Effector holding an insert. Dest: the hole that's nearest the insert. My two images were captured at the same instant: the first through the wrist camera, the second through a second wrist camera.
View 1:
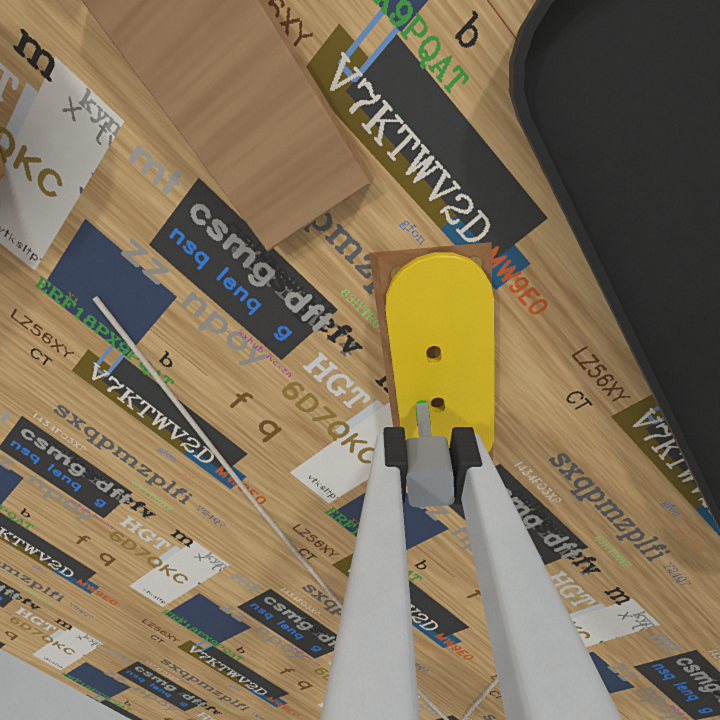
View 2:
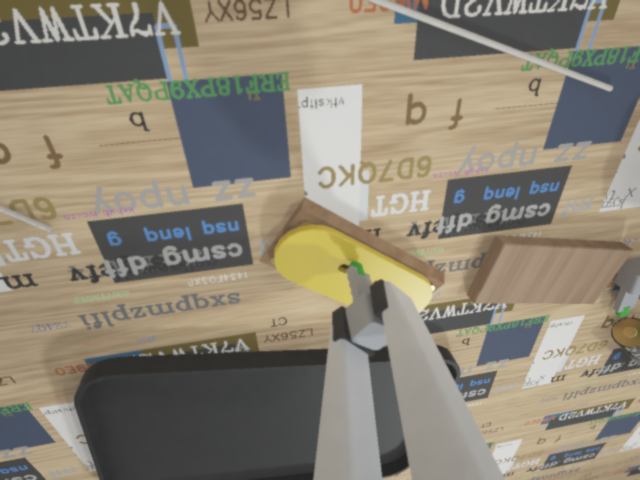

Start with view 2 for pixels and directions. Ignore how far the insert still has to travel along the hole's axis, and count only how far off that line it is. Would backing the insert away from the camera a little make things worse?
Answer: No
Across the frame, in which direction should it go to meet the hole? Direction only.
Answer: left
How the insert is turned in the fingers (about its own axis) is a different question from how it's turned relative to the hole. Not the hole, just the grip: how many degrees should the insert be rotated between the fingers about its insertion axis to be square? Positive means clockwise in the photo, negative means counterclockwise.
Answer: 7.5°
